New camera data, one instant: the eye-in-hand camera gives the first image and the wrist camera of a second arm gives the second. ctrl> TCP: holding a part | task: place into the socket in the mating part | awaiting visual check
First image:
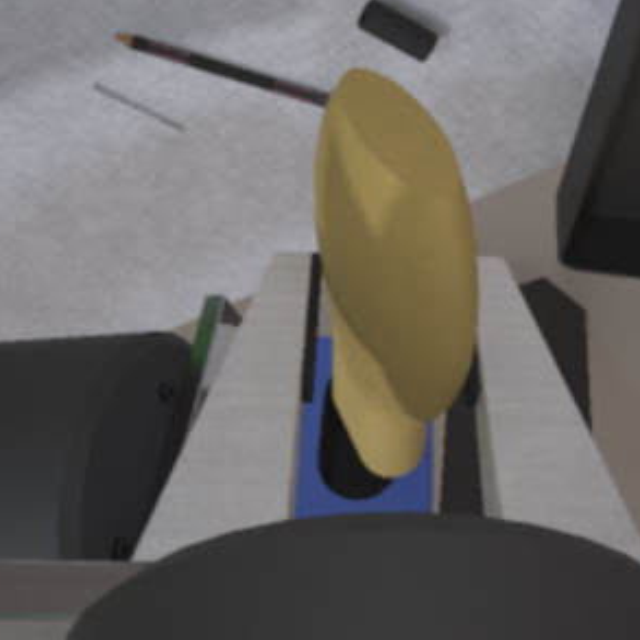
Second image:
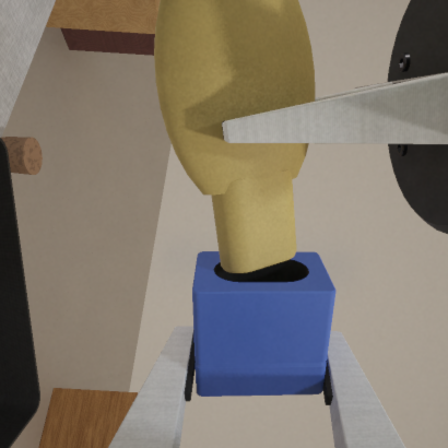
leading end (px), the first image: [377, 421]
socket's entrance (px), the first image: [360, 426]
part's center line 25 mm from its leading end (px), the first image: [382, 337]
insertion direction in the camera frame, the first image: [0.07, 0.70, 0.71]
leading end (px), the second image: [259, 260]
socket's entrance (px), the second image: [261, 269]
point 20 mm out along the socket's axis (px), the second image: [264, 200]
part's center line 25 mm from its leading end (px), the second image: [251, 172]
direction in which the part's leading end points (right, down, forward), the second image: [0.10, 0.93, 0.36]
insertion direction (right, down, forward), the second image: [-0.03, 0.90, 0.44]
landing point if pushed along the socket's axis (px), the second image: [259, 264]
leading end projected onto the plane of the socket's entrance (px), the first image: [377, 424]
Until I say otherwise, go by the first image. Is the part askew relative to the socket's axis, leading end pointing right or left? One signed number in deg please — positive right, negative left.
-7
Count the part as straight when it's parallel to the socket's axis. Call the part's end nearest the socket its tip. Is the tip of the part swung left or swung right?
It's swung left.
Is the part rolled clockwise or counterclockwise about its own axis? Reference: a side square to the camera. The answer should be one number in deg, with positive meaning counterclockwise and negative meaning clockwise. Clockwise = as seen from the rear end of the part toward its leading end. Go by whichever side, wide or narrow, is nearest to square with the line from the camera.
28
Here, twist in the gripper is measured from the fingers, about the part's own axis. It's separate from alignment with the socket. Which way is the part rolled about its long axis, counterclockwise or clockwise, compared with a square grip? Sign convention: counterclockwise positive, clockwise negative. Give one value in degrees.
25
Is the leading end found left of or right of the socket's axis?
right
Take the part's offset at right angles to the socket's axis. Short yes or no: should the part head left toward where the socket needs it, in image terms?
Yes
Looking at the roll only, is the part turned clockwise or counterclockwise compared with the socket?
counterclockwise
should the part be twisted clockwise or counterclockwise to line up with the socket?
clockwise
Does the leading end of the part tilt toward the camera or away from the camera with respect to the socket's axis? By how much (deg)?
6° toward
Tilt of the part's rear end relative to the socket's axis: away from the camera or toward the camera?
away
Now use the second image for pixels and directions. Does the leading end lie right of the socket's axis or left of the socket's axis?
left
